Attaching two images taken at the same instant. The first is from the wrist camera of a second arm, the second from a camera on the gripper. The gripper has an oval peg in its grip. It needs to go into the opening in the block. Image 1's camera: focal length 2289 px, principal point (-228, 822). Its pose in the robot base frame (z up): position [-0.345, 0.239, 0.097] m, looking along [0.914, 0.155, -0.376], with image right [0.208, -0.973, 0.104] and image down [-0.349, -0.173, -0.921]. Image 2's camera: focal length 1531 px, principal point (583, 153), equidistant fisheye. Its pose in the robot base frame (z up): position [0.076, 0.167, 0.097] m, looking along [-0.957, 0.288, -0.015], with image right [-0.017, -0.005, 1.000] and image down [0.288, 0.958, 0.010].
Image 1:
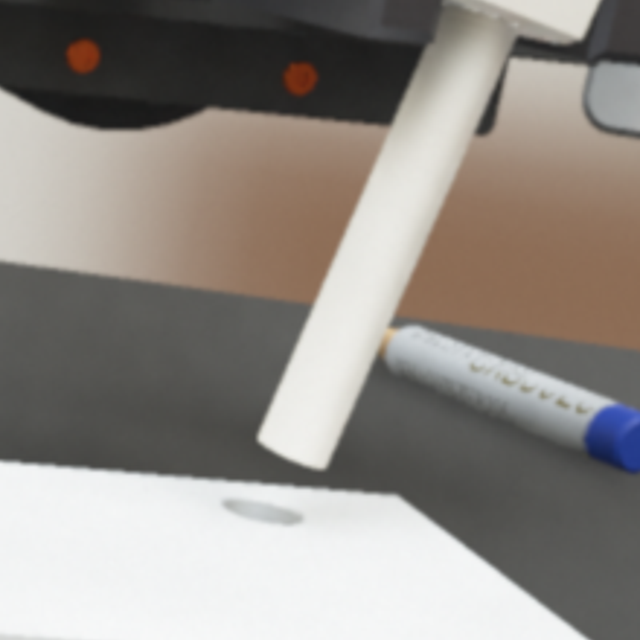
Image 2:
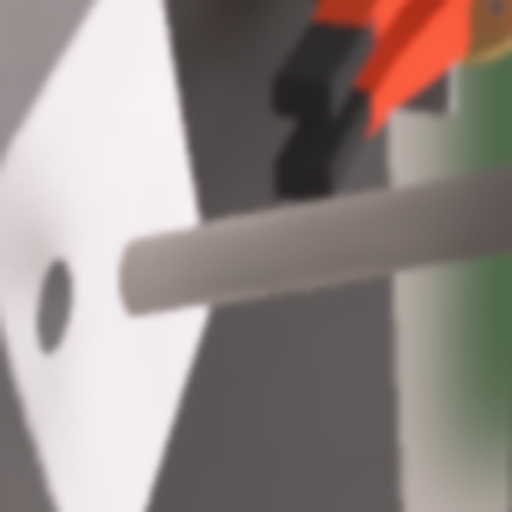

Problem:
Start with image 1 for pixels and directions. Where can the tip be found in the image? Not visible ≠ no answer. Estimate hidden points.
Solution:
(291, 452)
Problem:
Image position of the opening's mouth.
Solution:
(262, 510)
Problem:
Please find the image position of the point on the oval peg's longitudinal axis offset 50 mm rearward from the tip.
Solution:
(483, 13)
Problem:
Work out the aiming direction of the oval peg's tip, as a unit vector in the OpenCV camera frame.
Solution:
[-0.33, 0.88, 0.34]
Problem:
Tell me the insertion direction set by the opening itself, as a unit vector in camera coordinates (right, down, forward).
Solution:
[-0.10, 0.92, 0.38]
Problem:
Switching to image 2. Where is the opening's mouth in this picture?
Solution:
(56, 305)
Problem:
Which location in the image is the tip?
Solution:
(135, 277)
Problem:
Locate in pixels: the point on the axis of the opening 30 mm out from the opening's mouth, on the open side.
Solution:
(317, 313)
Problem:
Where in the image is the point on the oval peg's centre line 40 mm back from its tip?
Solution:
(474, 214)
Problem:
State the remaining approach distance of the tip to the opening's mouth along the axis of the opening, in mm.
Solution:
8 mm
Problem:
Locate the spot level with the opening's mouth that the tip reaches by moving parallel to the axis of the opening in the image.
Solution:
(67, 275)
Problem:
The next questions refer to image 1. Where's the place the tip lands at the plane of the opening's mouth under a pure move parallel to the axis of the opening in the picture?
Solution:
(278, 522)
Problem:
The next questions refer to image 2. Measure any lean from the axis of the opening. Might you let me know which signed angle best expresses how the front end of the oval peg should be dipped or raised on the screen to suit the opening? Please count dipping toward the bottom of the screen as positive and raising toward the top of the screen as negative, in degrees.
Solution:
-10°
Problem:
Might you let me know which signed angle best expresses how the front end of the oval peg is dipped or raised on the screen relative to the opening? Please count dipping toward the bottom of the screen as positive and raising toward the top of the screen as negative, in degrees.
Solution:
+10°
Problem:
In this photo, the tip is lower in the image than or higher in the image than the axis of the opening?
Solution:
higher
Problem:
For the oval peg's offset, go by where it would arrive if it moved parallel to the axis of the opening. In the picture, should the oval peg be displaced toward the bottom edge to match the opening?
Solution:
Yes
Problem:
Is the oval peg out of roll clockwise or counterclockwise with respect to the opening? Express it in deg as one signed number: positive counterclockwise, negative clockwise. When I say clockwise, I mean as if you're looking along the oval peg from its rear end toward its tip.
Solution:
2
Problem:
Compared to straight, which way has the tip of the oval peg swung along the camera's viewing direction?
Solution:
Away from the camera
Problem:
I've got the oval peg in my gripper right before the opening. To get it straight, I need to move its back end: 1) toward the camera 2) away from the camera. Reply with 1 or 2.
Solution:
2
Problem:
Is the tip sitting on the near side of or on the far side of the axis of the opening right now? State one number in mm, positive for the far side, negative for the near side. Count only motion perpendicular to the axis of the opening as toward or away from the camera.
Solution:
4
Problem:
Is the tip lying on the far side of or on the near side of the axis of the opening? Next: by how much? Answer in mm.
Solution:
far side, 4 mm
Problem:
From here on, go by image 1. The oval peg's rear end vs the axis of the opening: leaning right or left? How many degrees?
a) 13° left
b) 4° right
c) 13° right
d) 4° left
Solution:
c
